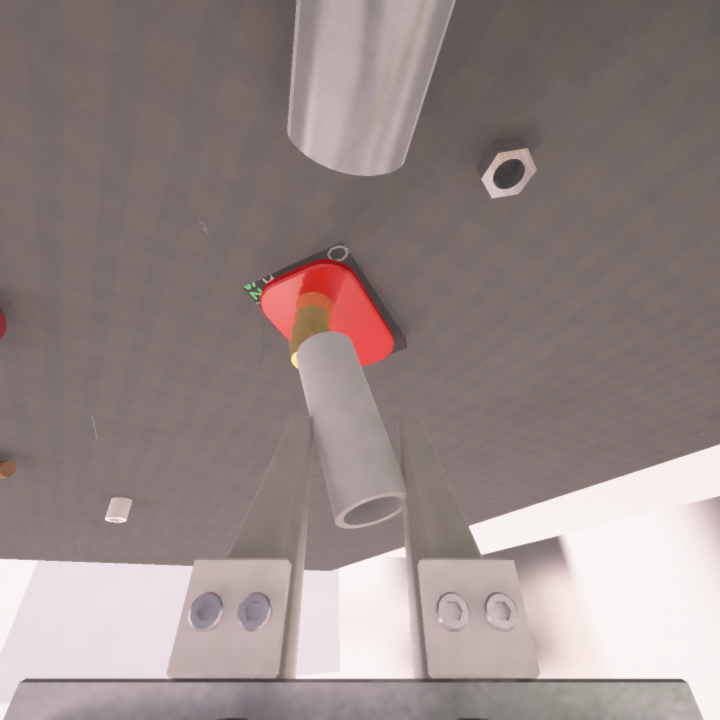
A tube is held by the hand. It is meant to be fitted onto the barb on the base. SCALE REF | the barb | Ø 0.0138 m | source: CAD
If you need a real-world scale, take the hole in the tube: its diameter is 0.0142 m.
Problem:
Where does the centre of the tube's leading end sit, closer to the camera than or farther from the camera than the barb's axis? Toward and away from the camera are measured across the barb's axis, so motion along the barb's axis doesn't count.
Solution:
closer
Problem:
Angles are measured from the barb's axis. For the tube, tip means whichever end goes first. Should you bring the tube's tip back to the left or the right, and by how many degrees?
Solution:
The right, 16°
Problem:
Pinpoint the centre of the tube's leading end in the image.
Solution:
[324, 352]
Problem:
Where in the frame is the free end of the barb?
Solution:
[308, 360]
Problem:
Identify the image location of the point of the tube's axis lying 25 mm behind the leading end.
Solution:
[345, 419]
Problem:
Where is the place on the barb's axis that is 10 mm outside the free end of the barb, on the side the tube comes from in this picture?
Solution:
[305, 385]
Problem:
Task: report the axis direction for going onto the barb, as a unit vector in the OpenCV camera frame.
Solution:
[0.00, -0.75, 0.66]
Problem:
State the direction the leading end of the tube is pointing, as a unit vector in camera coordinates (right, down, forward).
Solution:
[-0.28, -0.73, 0.63]
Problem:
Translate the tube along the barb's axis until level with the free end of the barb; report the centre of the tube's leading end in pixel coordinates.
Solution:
[325, 346]
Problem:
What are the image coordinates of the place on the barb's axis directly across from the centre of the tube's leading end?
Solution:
[307, 366]
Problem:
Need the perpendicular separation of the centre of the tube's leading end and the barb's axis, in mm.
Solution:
9.2
